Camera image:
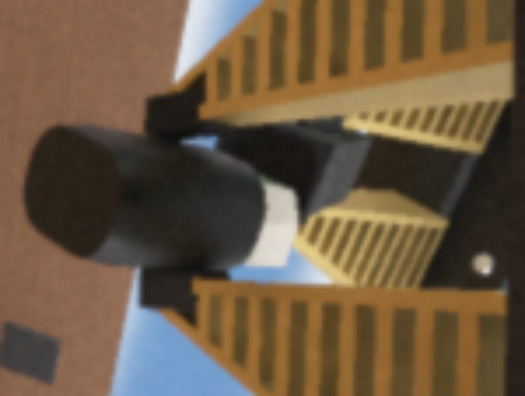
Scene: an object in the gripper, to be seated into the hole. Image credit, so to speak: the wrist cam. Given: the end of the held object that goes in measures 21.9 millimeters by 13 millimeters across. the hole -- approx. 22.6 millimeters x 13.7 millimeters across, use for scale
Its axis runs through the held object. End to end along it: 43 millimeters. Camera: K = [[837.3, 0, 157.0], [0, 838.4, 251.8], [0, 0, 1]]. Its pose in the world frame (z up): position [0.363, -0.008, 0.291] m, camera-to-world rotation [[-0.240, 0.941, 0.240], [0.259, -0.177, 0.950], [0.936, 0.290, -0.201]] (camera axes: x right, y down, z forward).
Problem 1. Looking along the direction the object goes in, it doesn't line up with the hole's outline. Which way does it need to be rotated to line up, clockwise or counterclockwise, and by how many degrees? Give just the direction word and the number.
clockwise 5
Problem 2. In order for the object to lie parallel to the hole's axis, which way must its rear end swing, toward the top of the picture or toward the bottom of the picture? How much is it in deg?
Down, 16°
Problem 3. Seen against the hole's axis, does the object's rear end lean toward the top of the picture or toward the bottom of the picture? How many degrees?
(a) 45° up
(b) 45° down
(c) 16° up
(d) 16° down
c
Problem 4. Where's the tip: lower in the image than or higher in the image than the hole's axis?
Lower
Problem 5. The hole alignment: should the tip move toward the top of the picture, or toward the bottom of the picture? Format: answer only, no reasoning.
Up
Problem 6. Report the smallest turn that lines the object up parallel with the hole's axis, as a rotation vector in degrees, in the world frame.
[-21, -3, 5]
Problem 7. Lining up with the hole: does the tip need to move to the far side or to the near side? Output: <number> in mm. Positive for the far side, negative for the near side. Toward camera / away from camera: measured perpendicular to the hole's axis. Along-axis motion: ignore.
4.8
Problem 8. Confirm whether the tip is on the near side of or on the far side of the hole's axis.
Near side
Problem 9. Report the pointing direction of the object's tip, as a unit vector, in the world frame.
[0.03, 0.84, 0.55]
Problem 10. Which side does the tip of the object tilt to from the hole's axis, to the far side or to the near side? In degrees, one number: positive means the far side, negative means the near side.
-15
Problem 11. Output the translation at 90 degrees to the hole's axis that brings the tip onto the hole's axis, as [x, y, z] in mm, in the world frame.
[-4.9, 1.5, -8.7]
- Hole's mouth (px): (267,159)
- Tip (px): (252,211)
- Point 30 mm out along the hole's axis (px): (210,173)
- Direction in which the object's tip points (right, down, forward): [0.72, 0.04, 0.69]
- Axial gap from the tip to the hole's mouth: 27.4 mm
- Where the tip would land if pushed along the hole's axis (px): (299,193)
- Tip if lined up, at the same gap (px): (216,172)
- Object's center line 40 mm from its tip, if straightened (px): (150,250)
